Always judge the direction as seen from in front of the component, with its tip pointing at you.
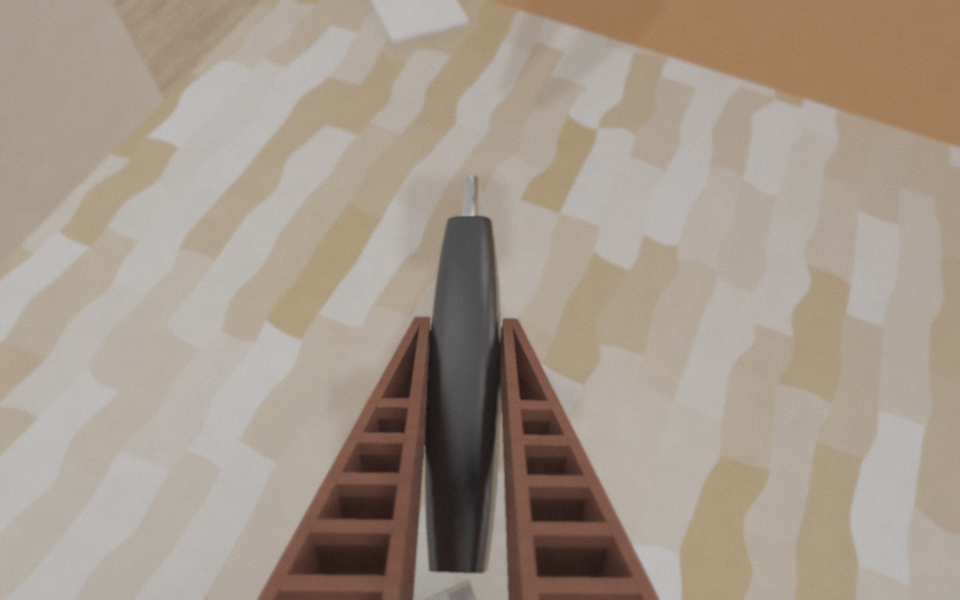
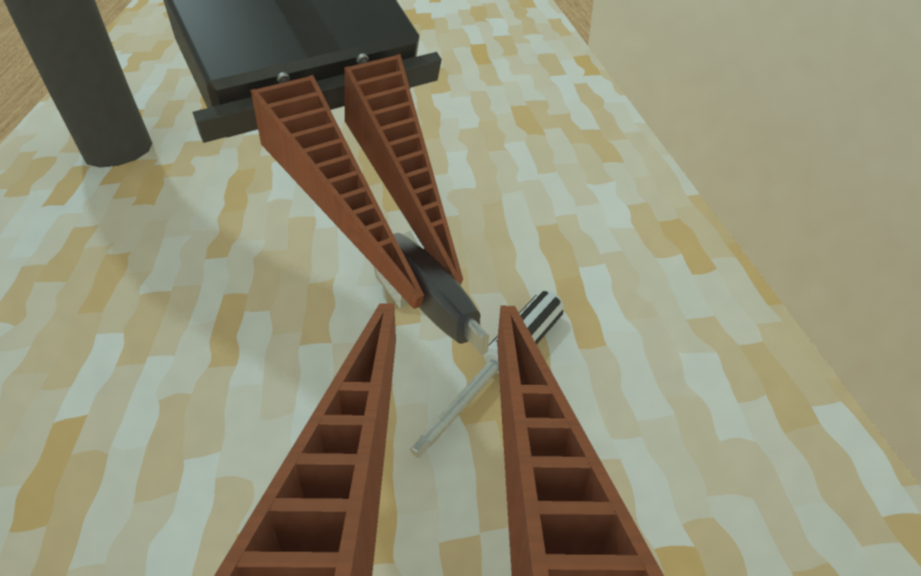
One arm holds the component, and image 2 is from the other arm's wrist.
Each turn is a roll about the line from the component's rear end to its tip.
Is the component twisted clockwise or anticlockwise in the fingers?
Clockwise
